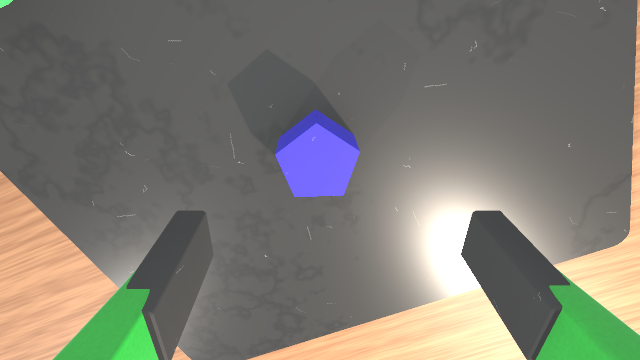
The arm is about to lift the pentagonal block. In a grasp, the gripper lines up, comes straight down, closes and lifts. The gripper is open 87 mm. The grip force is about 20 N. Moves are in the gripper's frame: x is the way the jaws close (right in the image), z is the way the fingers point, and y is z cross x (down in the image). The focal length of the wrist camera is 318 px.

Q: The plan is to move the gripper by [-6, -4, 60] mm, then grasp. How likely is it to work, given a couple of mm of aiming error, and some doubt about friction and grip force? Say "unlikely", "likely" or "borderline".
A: likely

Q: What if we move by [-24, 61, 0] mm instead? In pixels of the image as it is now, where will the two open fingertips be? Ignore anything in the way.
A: [174, 351] and [379, 348]
